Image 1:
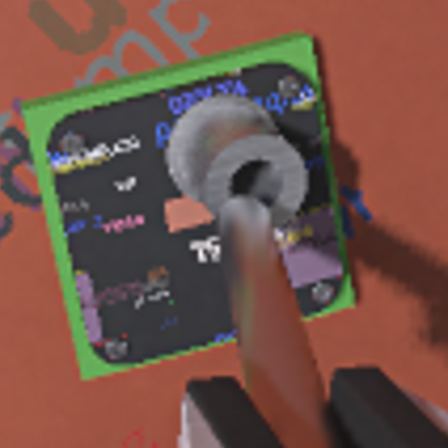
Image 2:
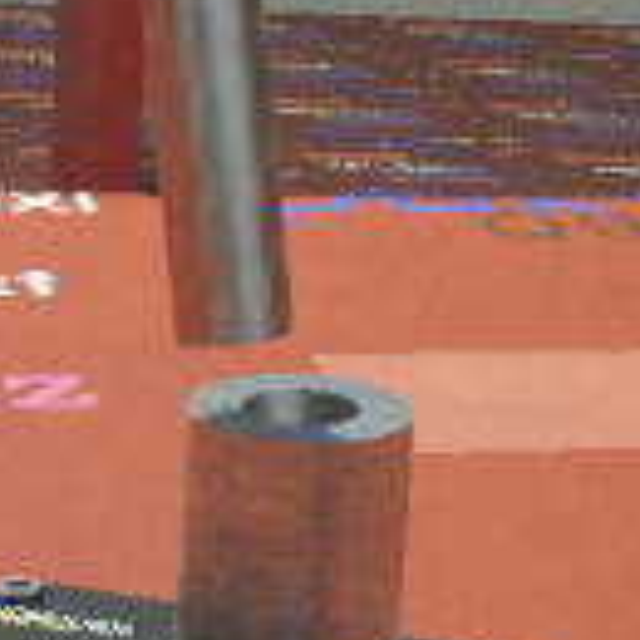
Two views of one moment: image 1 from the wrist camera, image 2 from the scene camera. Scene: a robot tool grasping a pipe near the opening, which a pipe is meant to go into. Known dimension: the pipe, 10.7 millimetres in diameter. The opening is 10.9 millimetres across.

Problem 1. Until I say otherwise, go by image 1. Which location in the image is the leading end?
(242, 222)
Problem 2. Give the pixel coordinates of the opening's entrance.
(256, 186)
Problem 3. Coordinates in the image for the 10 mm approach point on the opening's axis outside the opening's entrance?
(270, 201)
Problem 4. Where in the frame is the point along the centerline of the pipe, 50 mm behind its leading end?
(268, 323)
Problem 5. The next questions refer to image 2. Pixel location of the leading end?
(235, 335)
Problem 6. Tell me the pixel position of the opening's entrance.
(301, 407)
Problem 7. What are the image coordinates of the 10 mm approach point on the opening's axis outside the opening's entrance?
(307, 302)
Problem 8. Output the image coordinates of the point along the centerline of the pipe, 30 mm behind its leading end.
(202, 4)
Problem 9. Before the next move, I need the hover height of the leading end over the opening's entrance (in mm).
7.1 mm
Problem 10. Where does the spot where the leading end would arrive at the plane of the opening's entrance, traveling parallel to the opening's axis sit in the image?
(231, 410)
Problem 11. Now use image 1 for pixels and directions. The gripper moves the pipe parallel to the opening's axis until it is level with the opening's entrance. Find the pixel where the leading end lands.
(233, 211)
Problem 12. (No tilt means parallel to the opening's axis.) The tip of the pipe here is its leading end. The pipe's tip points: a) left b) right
b
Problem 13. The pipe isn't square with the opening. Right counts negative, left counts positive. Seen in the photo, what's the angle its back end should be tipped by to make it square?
-10°
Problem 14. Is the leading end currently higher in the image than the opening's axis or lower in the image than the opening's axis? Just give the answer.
Lower
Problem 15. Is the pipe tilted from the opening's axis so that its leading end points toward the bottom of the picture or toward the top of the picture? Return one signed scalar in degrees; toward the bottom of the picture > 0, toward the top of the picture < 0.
0
